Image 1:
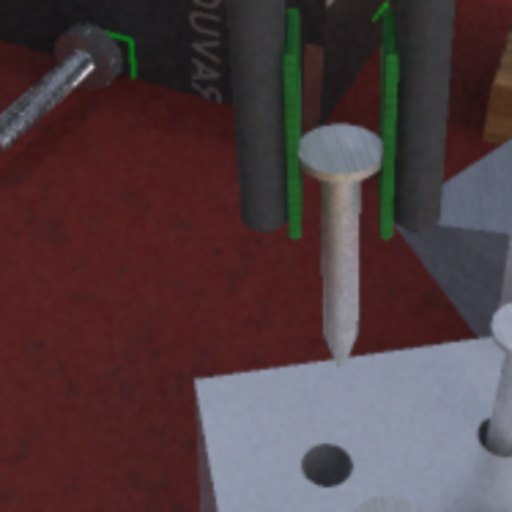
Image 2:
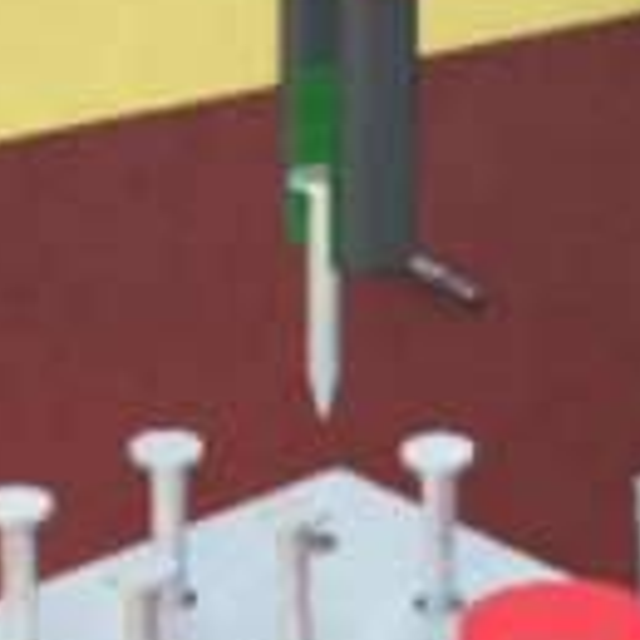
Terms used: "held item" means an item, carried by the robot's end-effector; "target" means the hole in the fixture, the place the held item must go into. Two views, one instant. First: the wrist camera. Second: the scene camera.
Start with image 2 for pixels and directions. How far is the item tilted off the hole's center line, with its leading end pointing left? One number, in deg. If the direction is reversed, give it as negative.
2

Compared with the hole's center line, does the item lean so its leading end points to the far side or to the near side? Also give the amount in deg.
near side, 4°

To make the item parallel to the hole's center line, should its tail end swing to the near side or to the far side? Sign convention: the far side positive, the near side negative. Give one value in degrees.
-4

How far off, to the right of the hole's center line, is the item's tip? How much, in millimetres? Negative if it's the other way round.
1.4

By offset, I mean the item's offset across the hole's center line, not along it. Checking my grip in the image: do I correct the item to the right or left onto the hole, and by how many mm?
Left, 1.4 mm
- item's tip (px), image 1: [340, 367]
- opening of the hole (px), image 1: [327, 465]
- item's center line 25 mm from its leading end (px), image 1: [340, 188]
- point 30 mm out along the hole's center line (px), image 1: [341, 289]
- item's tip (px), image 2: [323, 417]
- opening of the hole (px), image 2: [314, 542]
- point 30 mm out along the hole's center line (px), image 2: [309, 310]
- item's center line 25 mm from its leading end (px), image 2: [325, 214]
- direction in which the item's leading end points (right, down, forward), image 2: [-0.02, 0.89, 0.46]
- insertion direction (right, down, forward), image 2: [0.00, 0.85, 0.53]
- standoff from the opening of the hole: 16.4 mm
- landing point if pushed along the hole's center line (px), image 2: [326, 542]
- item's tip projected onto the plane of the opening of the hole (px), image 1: [332, 456]
